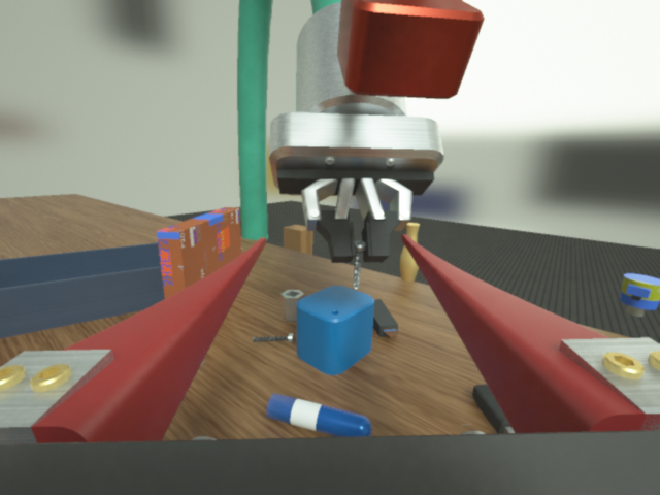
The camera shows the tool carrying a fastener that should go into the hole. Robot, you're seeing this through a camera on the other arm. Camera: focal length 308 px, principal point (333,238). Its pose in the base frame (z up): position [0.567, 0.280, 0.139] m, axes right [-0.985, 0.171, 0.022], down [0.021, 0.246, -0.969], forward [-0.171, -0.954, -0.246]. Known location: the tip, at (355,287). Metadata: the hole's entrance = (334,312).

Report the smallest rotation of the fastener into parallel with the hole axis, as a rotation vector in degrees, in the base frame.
[11, -1, 0]
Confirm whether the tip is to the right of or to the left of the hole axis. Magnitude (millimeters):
Right, 13 mm
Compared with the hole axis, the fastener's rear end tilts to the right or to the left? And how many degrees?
Right, 2°
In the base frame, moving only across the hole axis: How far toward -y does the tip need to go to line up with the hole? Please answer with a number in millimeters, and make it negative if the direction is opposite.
14
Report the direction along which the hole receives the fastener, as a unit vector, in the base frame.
[0.00, 0.00, -1.00]
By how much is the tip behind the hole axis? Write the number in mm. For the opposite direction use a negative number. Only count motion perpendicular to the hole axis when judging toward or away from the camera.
-11
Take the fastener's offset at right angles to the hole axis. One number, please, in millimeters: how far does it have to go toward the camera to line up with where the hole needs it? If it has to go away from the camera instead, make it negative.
-11 mm
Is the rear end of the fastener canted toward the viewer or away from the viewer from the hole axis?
Toward
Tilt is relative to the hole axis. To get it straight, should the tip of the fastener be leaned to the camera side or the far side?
Lean it 11° to the camera side.
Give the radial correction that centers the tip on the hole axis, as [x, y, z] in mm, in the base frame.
[9.8, -13.9, 0.0]
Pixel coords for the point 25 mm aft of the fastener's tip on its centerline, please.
(358,251)
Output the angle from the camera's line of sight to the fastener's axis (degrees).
56°
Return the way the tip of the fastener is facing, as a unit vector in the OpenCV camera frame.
[-0.04, 0.90, 0.43]
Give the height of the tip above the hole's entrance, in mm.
24 mm
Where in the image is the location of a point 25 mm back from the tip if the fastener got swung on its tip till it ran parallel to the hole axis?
(357,247)
